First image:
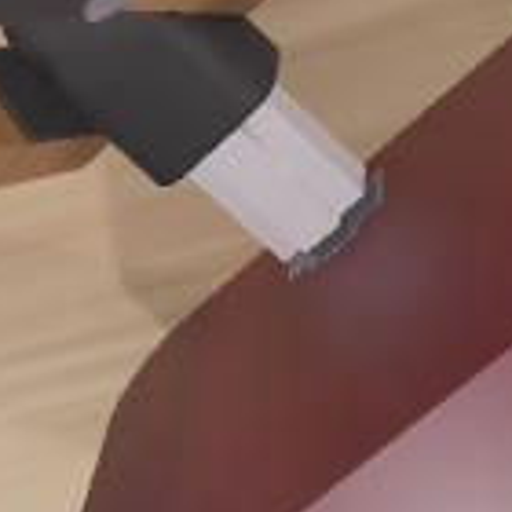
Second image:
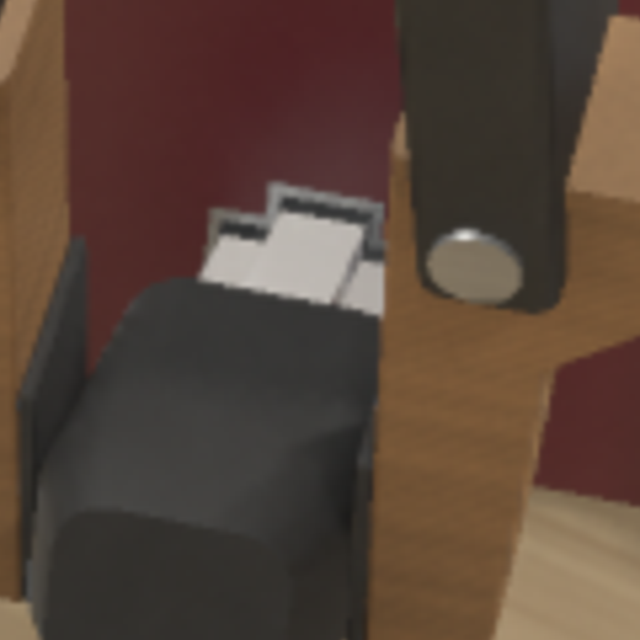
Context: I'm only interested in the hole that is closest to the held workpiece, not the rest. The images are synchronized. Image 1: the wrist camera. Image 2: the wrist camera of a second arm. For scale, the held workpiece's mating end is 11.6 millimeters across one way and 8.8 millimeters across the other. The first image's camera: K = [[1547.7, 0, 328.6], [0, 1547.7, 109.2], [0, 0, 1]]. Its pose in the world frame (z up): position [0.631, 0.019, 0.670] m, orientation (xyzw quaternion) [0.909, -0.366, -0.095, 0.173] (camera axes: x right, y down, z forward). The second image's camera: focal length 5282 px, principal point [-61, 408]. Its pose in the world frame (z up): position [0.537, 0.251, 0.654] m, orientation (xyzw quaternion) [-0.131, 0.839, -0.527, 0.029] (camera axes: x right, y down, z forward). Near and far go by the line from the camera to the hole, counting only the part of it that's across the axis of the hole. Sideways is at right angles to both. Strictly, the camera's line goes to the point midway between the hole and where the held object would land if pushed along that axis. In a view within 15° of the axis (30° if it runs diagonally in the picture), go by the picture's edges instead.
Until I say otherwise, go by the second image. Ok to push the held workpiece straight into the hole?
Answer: Yes. It's lined up and straight, so push it straight in.
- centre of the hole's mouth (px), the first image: [336, 223]
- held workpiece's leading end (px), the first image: [326, 215]
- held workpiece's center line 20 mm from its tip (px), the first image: [189, 88]
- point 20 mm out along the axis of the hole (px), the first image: [200, 95]
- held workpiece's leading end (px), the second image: [313, 302]
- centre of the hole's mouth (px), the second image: [314, 292]
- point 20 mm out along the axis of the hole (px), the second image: [246, 433]
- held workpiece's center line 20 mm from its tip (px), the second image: [245, 444]
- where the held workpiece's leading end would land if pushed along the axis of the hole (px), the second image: [317, 293]
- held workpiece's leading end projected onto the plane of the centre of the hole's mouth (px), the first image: [335, 224]
